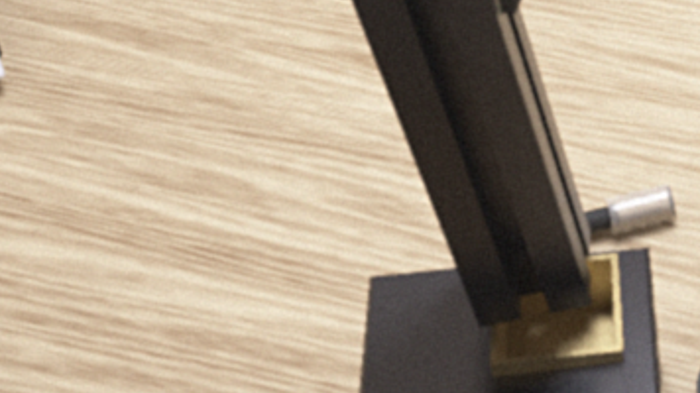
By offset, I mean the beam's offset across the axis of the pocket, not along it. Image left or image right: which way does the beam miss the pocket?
Image left
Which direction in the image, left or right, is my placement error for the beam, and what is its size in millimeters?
Left, 4 mm
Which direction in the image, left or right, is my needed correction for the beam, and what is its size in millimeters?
Right, 4 mm
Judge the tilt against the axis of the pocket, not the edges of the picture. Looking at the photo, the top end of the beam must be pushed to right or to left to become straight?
right
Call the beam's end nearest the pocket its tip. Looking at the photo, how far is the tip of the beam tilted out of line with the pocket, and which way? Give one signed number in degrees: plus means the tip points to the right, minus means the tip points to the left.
6.9°
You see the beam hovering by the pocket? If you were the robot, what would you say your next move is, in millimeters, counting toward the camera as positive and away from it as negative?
+9 mm
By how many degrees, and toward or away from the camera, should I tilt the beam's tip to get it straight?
5.5 degrees, away from the camera.
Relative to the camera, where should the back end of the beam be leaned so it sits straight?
Toward the camera
